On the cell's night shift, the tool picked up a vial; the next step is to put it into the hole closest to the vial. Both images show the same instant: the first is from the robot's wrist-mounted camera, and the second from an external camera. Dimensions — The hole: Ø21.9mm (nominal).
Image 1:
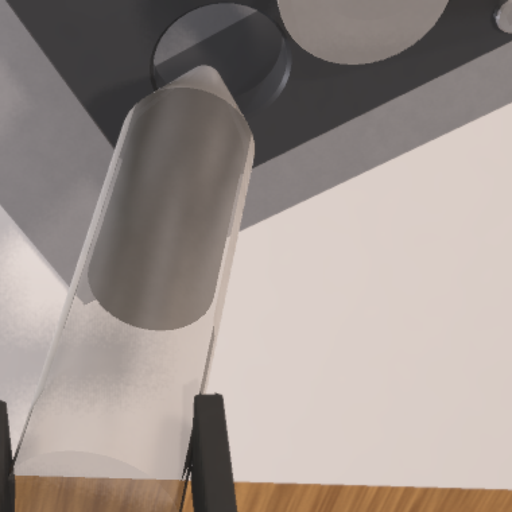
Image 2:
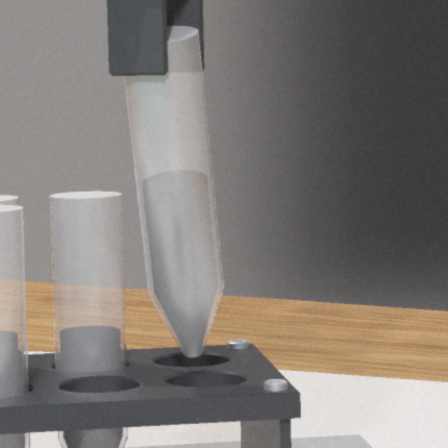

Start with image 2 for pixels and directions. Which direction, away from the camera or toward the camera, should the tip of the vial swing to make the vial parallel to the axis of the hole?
Toward

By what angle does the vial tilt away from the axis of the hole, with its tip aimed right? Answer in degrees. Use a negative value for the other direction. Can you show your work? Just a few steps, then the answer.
Tip at (193,353)
50 mm back along its center line: (174,175)
If it were straight, that would be at (188,167)
The difference has a component of 14.5 px left
At about 3.82 px/mm, that's 14.5 / 3.82 = 3.8 mm
Its rear end leans asin(3.8 / 50) = 4° that way, so its tip points right
Final answer: +4

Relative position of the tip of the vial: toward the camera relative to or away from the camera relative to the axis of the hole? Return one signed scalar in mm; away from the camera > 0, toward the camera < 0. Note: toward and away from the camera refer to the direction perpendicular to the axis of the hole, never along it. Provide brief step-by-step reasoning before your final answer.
Image 2: tip at (193,353), hole at (206,378)
Image 1: tip at (204,79), hole at (220,66)
Let g be the gap along the axis, d the offset away from image 2's camera, and s the offset to the right in image 2
s ≈ -3.4 mm
In image 2 it looks 6.7 mm out along the axis: 0.98 g + 0.2 d = 6.7
In image 1 it looks -2.7 mm across the axis (right is positive): 0.98 d + 0.2 s = -2.7
Solving: g = 7.3 mm, d = -2.1 mm
Final answer: -2.1

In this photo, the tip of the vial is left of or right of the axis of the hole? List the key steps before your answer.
Tip at (193,353), hole at (206,378)
Gap along the axis ≈ 7.3 mm
Pushed straight in, it lands at (193,380)
Its miss has a component of 12.7 px left
Scale that way ≈ 3.72 px/mm
Offset = 12.7 / 3.72 = 3.4 mm
Final answer: Left
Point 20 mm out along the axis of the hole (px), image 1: (232,138)
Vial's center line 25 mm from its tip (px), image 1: (179,174)
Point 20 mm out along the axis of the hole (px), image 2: (204,305)
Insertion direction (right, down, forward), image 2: [0.02, 1.00, 0.10]
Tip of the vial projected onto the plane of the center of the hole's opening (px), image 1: (201,54)
